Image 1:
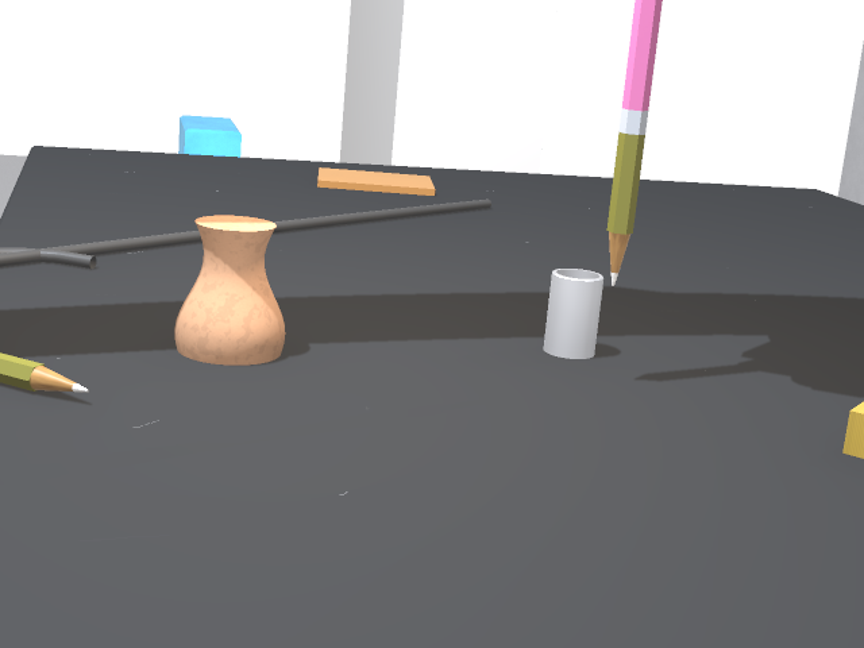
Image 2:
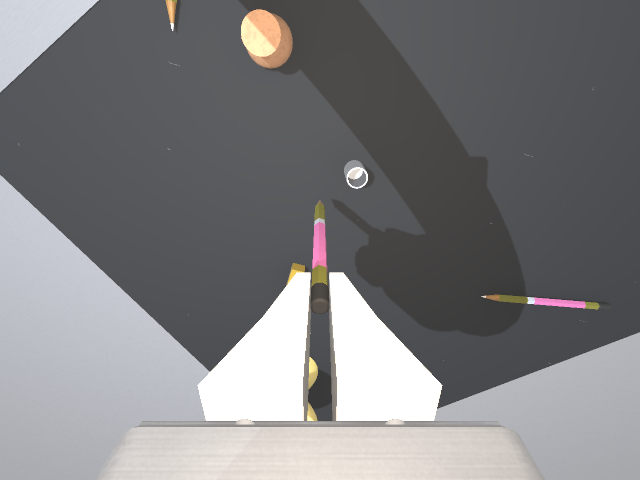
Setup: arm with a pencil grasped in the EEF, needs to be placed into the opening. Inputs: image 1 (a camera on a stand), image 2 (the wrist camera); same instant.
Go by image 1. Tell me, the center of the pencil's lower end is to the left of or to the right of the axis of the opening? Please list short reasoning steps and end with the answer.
Leading end at [613, 285], opening at [578, 273]
Gap along the axis ≈ 4.4 mm
Pushed straight in, it lands at [611, 299]
Its miss has a component of 36.1 px to the right
Scale that way ≈ 3.05 px/mm
Offset = 36.1 / 3.05 = 11.8 mm
Answer: right
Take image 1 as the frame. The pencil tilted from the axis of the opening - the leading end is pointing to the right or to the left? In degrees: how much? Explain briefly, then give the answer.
Leading end at [613, 285]
50 mm back along its center line: [632, 127]
If it were straight, that would be at [632, 127]
The difference has a component of 0.0 px to the left
At about 3.28 px/mm, that's 0.0 / 3.28 = 0.0 mm
Its tail end leans asin(0.0 / 50) = 0° that way
Answer: 0 degrees
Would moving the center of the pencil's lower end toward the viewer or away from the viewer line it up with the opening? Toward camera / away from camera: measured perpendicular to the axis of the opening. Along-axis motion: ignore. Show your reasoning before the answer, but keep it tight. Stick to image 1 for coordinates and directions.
Image 1: leading end at [613, 285], opening at [578, 273]
Image 2: leading end at [319, 200], opening at [357, 178]
Let g be the gap along the axis, d the offset away from image 1's camera, and s the offset to the right in image 1
s ≈ 11.9 mm
In image 1 it looks -2.4 mm out along the axis: 0.98 g + 0.2 d = -2.4
In image 2 it looks -34.8 mm across the axis (right is positive): 0.97 d - 0.25 s = -34.8
Solving: g = 4.2 mm, d = -32.8 mm
Answer: away
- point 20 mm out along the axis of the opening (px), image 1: [584, 216]
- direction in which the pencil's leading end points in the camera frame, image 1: [-0.09, 0.96, 0.25]
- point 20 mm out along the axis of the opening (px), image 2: [360, 184]
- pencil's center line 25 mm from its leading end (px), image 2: [319, 211]
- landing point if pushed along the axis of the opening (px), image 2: [319, 199]
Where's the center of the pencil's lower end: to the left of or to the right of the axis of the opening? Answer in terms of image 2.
left
